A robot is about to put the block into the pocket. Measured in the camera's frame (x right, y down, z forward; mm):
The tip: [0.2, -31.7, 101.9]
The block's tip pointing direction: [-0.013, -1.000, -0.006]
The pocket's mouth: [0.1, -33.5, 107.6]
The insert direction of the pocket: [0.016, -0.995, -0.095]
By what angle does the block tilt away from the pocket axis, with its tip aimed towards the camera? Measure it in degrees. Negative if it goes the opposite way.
-5

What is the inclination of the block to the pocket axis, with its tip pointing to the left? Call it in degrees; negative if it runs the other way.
+2

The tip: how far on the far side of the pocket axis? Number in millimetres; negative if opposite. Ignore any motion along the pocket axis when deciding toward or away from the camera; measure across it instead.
-6
